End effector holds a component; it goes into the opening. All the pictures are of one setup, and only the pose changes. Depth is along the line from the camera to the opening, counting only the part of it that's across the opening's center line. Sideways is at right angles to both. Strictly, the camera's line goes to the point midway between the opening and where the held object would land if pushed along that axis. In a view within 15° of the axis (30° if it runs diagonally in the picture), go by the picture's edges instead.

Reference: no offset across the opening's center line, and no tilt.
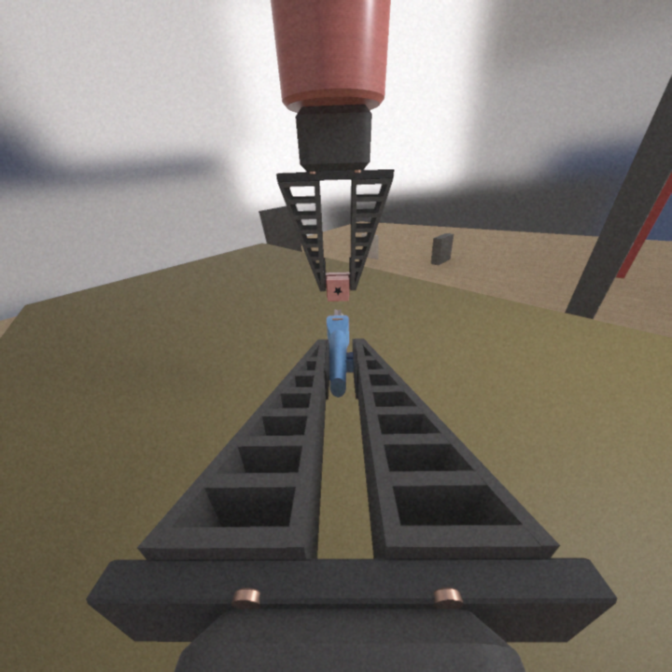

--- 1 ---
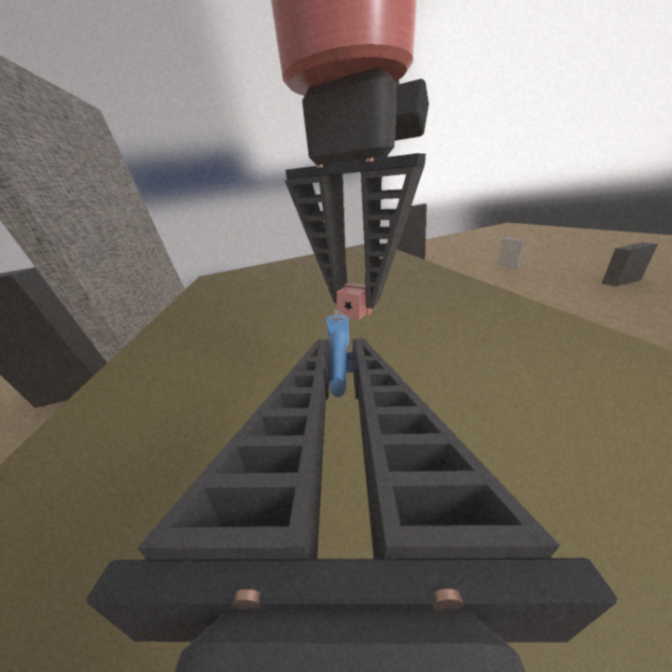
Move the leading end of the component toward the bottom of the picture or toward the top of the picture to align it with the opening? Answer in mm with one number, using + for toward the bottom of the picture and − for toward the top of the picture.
0.0

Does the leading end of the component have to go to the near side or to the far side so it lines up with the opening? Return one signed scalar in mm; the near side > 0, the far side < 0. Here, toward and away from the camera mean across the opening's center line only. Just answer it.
0.0
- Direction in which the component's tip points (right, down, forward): [0.01, -0.46, 0.89]
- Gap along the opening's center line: 17.2 mm

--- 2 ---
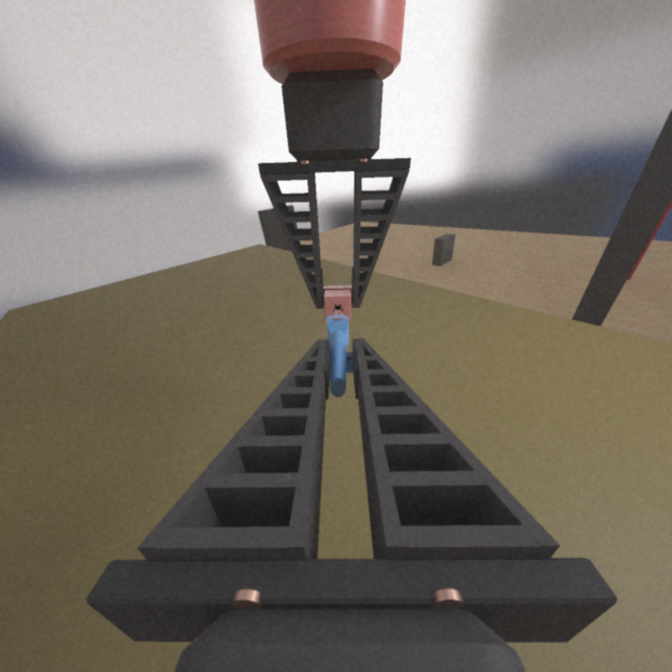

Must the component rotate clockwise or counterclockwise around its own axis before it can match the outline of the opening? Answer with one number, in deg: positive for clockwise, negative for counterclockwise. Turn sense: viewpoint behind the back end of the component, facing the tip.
0

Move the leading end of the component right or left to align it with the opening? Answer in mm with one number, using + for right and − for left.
0.0

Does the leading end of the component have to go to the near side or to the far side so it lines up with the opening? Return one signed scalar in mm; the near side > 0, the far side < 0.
-0.1
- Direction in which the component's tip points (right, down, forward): [0.01, -0.46, 0.89]
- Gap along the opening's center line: 8.7 mm

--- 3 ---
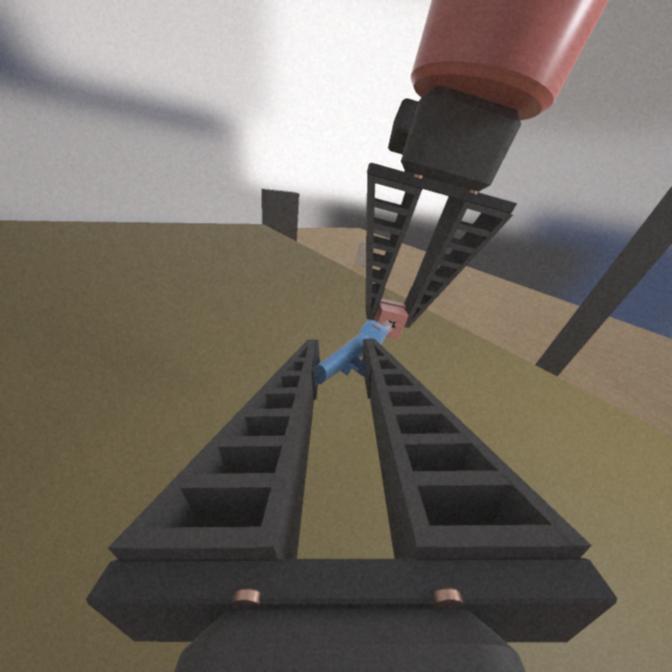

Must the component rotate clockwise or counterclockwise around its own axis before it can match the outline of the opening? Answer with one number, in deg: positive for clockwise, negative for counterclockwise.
-8

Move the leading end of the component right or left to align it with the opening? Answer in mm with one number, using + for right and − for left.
1.9

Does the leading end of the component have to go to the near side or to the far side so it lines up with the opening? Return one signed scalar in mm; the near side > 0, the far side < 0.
-5.3
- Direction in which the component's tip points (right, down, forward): [0.53, -0.29, 0.80]
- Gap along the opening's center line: 9.0 mm

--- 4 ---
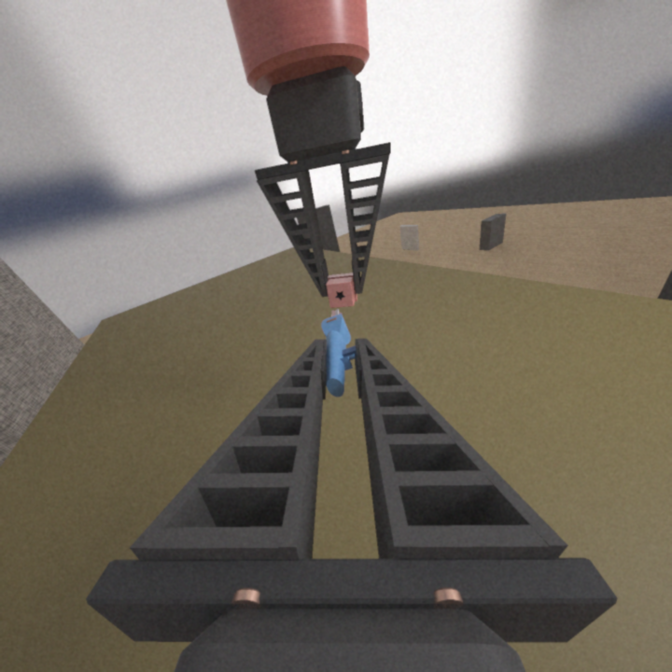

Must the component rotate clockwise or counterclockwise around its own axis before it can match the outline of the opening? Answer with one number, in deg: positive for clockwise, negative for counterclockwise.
13

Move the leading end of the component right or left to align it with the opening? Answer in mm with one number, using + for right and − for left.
-2.2

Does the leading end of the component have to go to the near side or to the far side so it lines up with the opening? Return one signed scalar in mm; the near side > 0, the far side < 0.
4.3
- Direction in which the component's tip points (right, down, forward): [0.01, -0.46, 0.89]
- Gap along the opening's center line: 25.8 mm

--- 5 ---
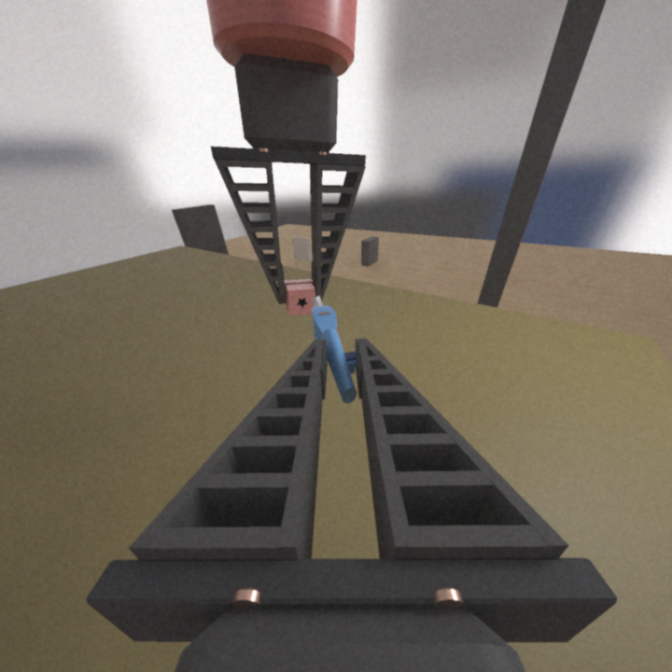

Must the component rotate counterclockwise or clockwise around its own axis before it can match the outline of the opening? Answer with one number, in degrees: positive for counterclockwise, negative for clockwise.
-2

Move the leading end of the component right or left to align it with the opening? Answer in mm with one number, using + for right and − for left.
-9.9

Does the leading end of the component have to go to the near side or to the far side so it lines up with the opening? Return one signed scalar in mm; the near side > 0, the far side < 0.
-2.6
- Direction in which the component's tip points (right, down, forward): [-0.24, -0.61, 0.76]
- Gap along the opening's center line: 15.4 mm

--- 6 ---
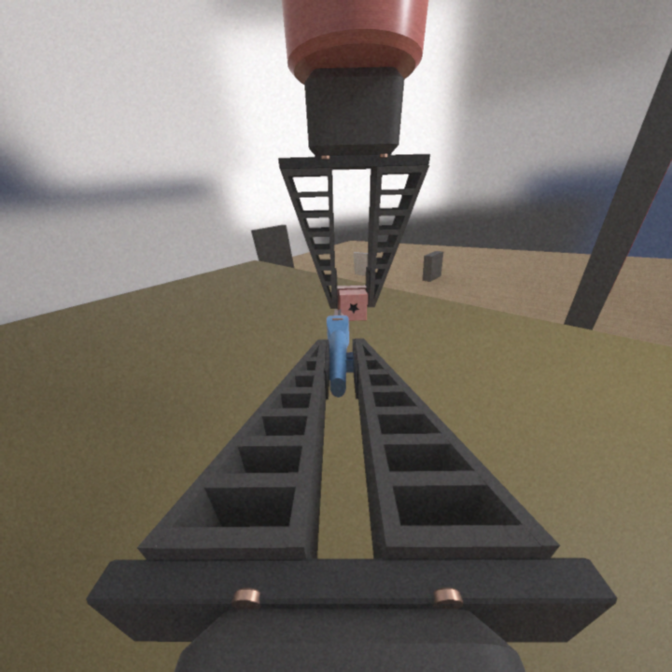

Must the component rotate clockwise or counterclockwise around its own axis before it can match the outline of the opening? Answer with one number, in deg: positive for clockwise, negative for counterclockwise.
0

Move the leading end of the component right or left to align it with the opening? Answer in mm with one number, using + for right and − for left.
12.3
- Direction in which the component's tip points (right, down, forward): [0.01, -0.46, 0.89]
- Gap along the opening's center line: 4.0 mm
